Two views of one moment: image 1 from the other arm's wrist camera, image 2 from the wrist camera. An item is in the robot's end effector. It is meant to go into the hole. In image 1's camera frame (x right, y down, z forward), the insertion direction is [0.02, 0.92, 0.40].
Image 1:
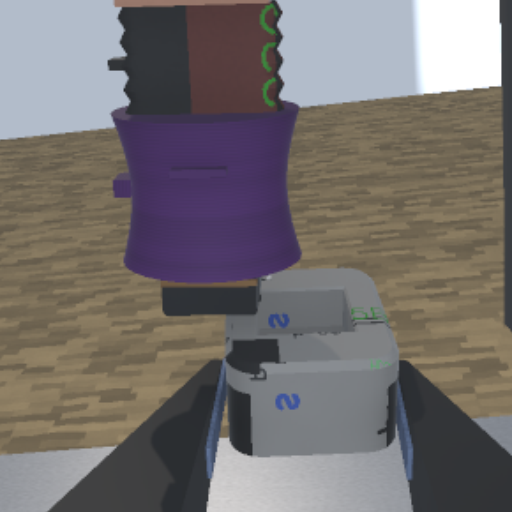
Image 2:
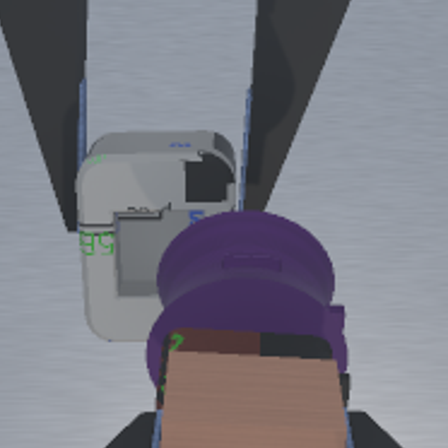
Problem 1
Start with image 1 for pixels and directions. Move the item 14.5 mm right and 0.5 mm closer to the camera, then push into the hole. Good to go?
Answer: Not yet. Swing the item's rear end 5° closer to the camera, pivoting on its tip. Turn it 5° counterclockwise, as seen from its rear end. Then make that move, and push it straight in.

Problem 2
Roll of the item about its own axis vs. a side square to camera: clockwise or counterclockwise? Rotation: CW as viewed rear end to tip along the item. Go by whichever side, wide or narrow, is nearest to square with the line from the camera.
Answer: clockwise
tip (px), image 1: (215, 298)
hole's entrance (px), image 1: (303, 309)
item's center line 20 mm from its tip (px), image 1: (209, 180)
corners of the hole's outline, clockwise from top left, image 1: (255, 290), (343, 287), (355, 330), (258, 333)
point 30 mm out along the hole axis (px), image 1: (302, 132)
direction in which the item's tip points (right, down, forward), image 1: [0.03, 0.95, 0.32]
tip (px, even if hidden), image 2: (245, 262)
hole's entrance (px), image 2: (159, 254)
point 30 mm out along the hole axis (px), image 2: (145, 327)
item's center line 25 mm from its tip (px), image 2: (246, 337)
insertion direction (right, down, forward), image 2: [0.03, -0.34, 0.94]
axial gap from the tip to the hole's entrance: 2.2 mm
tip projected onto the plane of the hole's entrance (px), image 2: (245, 258)
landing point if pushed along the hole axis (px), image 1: (215, 310)
